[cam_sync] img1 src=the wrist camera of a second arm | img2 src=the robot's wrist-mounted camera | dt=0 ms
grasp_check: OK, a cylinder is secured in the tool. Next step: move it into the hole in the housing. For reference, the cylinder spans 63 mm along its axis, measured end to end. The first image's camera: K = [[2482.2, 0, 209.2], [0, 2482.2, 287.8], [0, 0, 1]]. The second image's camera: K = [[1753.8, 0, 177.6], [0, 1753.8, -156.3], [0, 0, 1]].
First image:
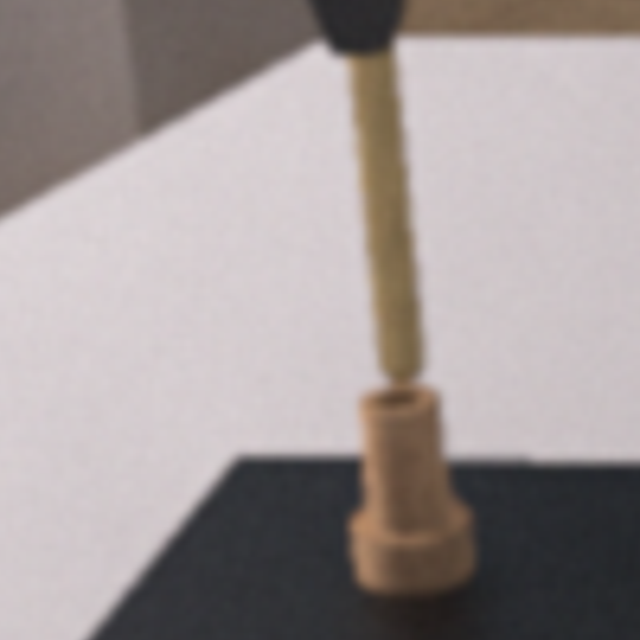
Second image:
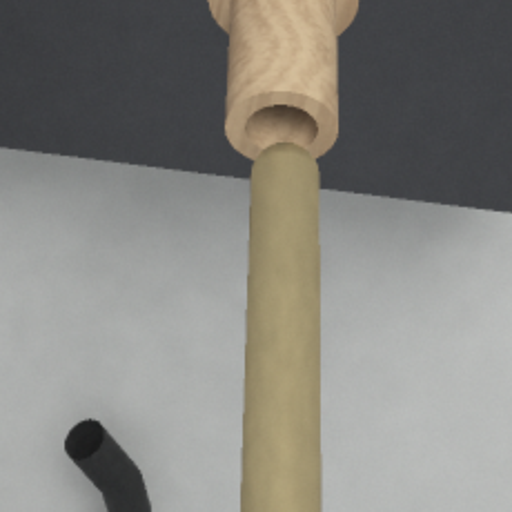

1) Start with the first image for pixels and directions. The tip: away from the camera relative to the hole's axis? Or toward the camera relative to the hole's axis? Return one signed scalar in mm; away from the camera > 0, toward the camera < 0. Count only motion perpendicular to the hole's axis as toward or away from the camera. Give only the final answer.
0.3

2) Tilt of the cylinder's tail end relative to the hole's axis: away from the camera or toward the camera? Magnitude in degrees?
0 degrees
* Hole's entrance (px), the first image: (399, 398)
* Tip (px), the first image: (404, 383)
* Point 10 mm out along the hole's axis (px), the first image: (390, 314)
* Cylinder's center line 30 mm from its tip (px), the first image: (378, 124)
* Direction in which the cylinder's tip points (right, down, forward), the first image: [0.12, 0.95, 0.31]
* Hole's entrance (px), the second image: (281, 129)
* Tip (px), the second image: (285, 150)
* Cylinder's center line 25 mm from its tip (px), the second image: (281, 426)
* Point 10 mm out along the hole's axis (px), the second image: (280, 228)
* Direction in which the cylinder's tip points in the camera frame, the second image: [0.06, -0.65, 0.76]
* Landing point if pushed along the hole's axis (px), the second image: (285, 134)
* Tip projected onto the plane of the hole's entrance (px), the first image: (405, 397)
